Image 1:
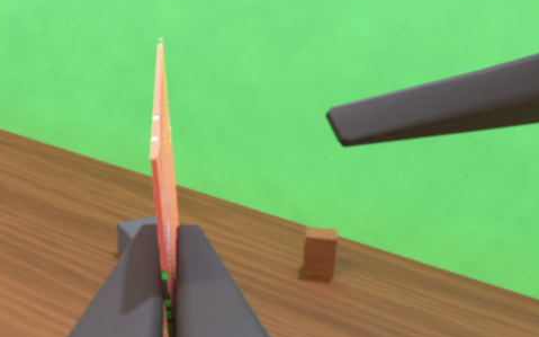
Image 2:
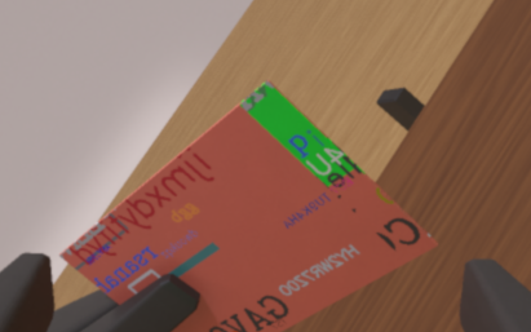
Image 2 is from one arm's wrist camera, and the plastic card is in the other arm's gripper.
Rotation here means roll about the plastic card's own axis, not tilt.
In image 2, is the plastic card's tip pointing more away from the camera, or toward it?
toward
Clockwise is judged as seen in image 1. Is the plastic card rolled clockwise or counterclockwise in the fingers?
counterclockwise
